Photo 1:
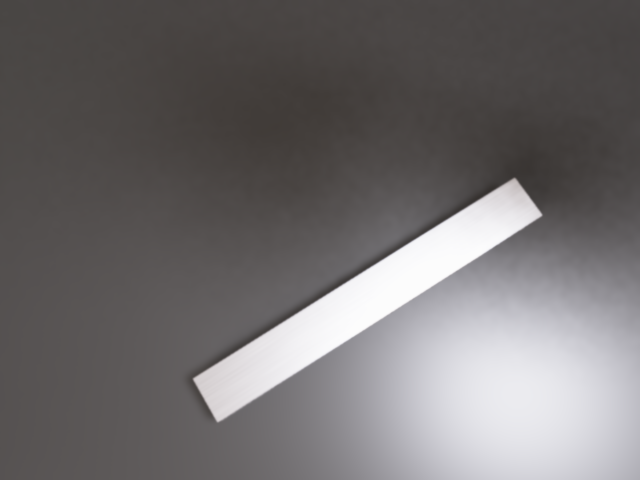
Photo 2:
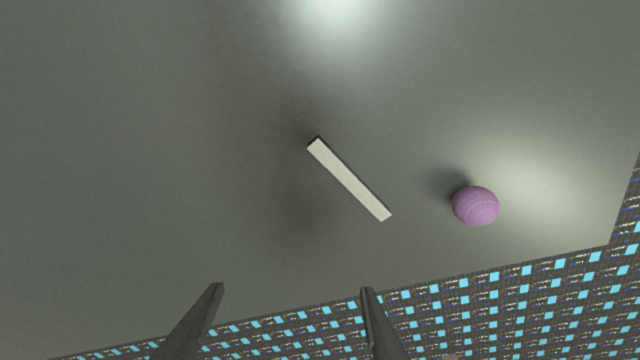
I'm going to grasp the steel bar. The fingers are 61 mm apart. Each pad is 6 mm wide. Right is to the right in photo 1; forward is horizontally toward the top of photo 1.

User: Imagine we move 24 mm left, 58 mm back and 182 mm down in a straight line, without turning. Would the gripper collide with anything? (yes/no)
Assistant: no
